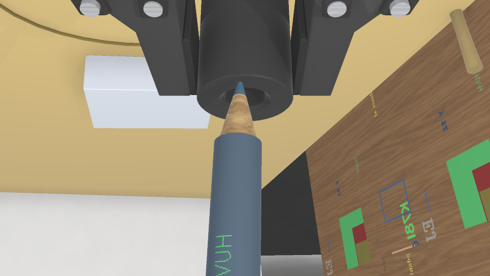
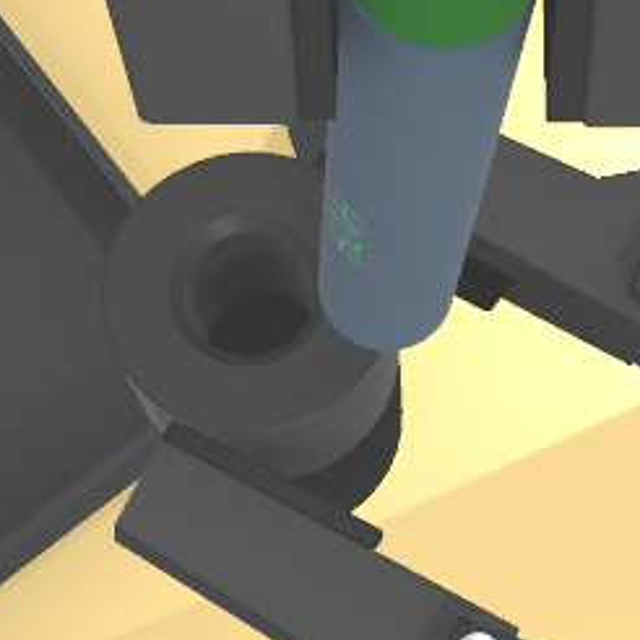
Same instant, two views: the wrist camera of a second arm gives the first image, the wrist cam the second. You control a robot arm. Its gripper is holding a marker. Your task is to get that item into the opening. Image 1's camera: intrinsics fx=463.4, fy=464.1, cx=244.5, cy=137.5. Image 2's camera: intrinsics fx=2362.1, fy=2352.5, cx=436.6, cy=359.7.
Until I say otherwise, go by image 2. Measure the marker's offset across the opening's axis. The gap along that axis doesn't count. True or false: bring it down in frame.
False

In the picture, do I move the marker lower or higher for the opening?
Move it higher in the picture.

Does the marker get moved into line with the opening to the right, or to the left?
left

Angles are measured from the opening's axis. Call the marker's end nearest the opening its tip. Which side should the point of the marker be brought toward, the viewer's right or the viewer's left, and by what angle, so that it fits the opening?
The viewer's right, 4°

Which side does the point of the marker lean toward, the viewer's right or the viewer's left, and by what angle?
The viewer's left, 4°

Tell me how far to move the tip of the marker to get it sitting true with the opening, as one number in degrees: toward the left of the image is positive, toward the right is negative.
-4°
